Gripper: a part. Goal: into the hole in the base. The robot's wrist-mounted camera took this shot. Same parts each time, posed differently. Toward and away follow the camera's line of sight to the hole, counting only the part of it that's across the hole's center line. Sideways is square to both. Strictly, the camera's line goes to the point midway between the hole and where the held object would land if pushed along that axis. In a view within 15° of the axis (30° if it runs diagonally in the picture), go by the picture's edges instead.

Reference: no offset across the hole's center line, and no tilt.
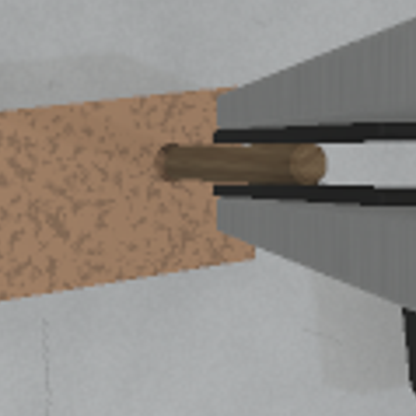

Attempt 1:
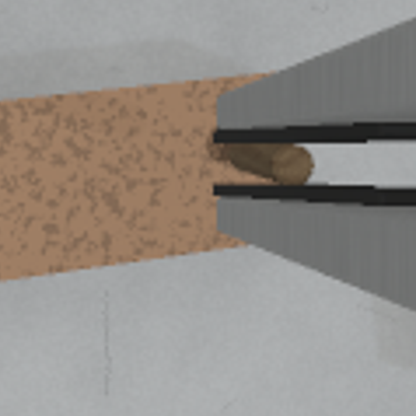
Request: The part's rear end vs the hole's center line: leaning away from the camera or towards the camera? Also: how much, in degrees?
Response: 11° towards
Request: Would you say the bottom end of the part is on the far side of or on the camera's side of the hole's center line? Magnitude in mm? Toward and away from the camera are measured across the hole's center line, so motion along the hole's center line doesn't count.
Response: 0 mm
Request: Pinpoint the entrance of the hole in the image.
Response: (224, 144)
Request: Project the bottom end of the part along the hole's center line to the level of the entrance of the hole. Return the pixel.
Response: (224, 153)

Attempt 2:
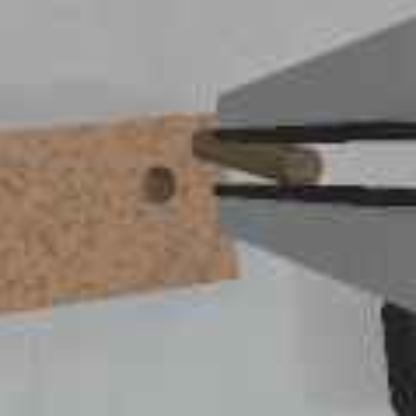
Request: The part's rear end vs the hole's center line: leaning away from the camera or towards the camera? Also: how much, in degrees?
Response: 7° towards
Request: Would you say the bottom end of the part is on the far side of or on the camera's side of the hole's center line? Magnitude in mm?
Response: 3 mm to the far side
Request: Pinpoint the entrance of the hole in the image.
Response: (159, 184)
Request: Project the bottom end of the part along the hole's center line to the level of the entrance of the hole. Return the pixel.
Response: (178, 146)

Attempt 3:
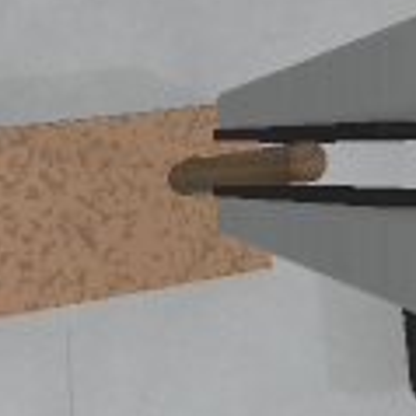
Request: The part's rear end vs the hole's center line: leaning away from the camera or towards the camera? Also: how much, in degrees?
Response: 5° towards
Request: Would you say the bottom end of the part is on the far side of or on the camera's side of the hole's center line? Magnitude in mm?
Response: 5 mm to the camera's side
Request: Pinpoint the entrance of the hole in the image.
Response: (194, 175)
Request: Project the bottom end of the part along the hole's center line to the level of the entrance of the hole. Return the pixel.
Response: (164, 178)

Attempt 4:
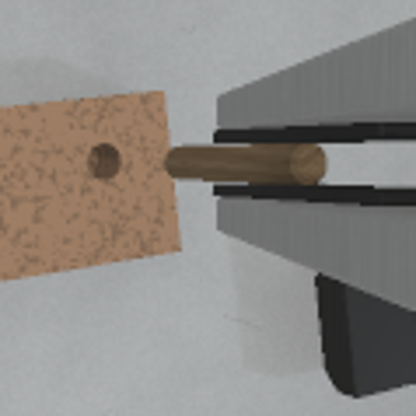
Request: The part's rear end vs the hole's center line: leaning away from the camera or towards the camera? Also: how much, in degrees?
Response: 4° towards
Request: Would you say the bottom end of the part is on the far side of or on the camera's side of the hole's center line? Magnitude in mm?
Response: 3 mm to the far side
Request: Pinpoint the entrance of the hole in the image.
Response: (104, 161)
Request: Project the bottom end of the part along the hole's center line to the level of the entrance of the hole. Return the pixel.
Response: (124, 161)

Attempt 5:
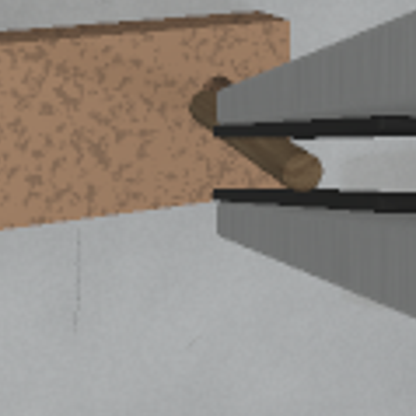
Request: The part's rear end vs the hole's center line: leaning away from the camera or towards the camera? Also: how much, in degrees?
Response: 5° towards
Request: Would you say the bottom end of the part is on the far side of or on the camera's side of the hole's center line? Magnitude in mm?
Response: 2 mm to the camera's side
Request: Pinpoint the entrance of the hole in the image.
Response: (218, 95)
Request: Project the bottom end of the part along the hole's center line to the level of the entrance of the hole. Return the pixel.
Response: (199, 103)

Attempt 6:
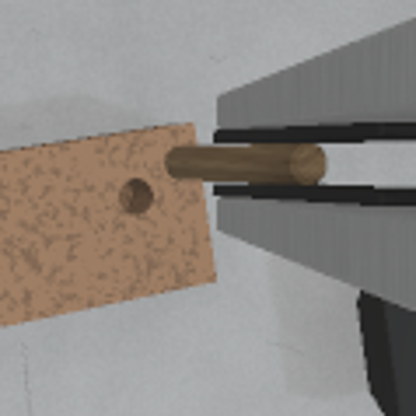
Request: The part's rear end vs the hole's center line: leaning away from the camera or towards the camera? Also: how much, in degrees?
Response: 0°
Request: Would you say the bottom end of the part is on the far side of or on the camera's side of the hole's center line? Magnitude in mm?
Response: 1 mm to the camera's side
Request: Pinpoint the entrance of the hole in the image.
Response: (136, 196)
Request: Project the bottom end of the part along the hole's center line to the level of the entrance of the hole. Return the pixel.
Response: (133, 162)

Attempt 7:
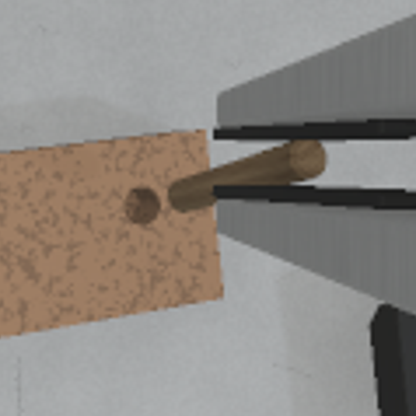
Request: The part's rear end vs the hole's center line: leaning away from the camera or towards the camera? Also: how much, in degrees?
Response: 1° towards
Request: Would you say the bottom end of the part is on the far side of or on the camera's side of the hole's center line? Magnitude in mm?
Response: 3 mm to the far side
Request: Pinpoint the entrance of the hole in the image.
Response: (142, 205)
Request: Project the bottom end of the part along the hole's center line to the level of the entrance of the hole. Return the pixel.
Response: (160, 194)
